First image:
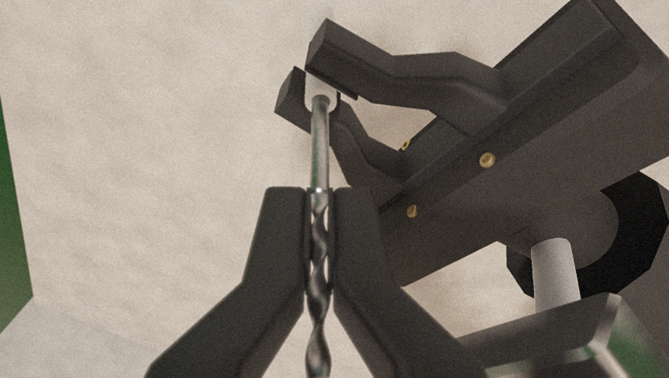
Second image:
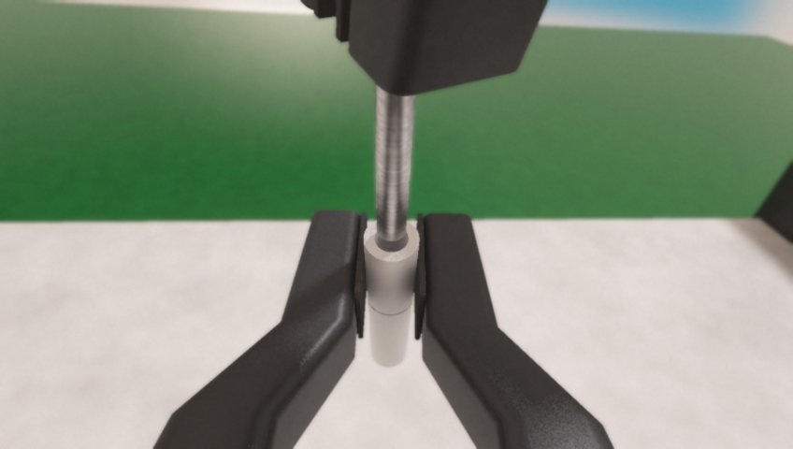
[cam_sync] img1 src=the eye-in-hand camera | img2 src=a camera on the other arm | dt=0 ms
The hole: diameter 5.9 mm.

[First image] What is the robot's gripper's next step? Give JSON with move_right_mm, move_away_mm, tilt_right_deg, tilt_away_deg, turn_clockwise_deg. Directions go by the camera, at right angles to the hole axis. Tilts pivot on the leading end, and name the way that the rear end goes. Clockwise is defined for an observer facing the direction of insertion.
{"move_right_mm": 0.2, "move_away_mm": 0.0, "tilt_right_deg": 0, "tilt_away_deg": 0, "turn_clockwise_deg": 0}
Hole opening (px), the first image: [320, 102]
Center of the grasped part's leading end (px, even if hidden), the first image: [320, 106]
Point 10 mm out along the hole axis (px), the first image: [320, 125]
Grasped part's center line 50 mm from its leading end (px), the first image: [319, 256]
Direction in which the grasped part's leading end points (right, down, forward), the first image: [-0.01, -0.80, 0.60]
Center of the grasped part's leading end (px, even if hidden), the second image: [391, 230]
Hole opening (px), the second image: [391, 238]
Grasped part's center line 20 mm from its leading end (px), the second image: [393, 141]
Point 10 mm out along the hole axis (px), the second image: [392, 200]
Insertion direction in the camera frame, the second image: [-0.01, 0.61, 0.80]
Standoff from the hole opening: 2 mm
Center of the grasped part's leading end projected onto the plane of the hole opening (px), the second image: [391, 237]
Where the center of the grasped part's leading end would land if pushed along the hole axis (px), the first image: [320, 102]
